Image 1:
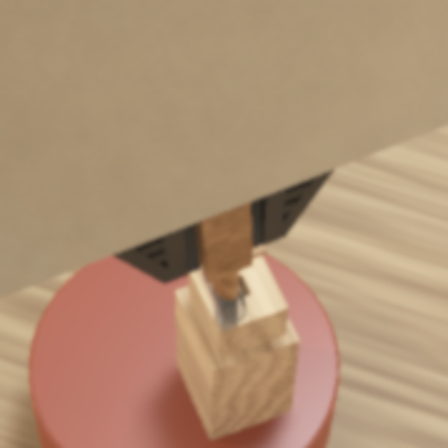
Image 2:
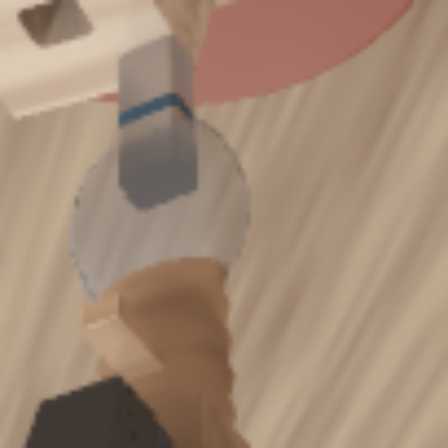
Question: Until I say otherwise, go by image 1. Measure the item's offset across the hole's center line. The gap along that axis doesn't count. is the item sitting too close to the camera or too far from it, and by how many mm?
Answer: too close to the camera, 6.9 mm

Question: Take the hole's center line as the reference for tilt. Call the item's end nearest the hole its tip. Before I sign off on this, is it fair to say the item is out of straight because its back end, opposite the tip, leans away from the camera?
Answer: No

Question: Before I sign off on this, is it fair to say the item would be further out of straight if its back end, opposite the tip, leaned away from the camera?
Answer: No

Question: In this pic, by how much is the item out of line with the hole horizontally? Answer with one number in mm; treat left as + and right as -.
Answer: +1.9 mm

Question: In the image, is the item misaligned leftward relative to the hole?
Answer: Yes

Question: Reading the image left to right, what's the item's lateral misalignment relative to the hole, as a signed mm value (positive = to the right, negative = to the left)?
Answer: -1.9 mm

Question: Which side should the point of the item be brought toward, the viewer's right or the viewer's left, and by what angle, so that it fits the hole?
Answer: The viewer's left, 2°

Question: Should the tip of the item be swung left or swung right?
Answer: It should be swung left.
